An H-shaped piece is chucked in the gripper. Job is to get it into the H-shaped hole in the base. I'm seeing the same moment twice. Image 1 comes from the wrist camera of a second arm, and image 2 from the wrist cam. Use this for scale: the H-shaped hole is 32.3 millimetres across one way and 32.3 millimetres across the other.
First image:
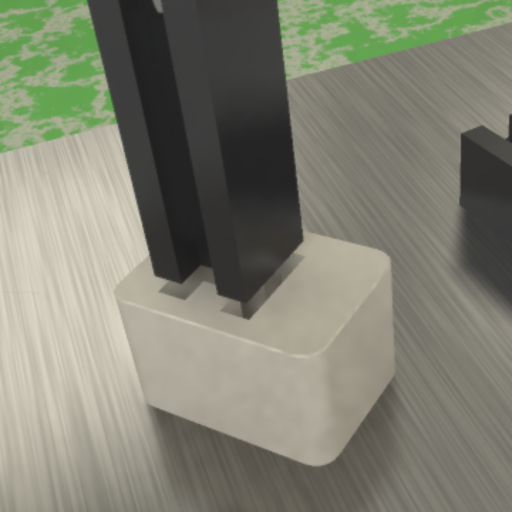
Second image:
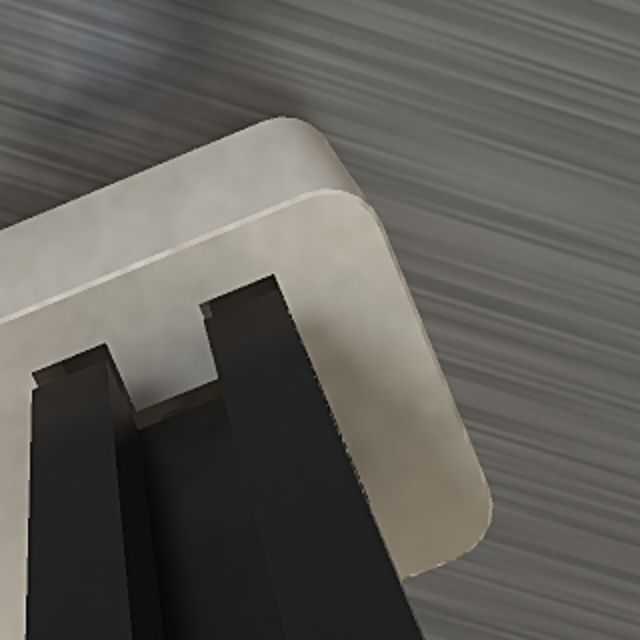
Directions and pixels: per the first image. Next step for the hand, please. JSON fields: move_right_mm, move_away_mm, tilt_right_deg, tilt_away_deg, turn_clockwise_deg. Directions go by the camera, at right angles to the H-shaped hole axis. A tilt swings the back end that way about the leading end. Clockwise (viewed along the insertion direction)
{"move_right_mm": 0.0, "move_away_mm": 0.0, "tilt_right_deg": 0, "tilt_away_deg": 0, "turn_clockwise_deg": 0}
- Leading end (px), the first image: [229, 258]
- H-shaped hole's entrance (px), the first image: [232, 273]
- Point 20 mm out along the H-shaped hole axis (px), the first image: [222, 218]
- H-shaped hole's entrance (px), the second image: [201, 437]
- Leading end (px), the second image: [205, 455]
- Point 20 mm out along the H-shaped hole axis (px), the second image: [215, 502]
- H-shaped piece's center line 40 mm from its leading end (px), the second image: [238, 606]
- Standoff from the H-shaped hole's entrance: 5.8 mm
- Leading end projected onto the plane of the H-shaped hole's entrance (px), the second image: [201, 438]
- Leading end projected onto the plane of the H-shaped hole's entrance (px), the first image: [232, 273]
